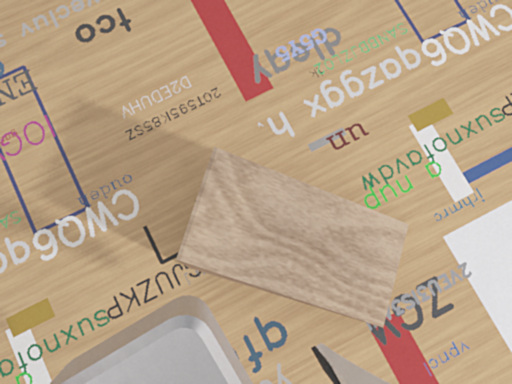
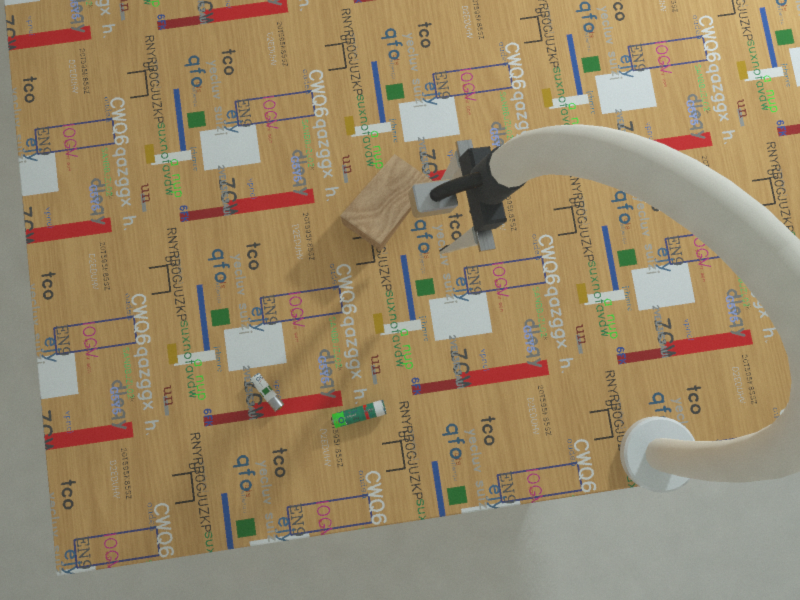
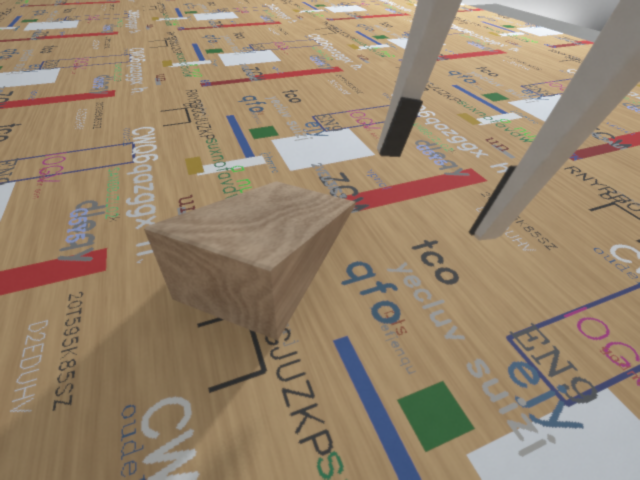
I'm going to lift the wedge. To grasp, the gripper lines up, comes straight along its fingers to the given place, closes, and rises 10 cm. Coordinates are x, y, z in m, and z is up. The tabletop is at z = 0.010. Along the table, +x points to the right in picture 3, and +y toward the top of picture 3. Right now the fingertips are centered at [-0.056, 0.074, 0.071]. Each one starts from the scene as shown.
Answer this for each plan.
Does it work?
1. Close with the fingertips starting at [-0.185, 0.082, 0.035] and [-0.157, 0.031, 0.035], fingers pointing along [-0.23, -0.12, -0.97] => No.
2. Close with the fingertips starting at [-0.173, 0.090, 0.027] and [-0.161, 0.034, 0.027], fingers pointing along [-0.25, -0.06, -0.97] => No.
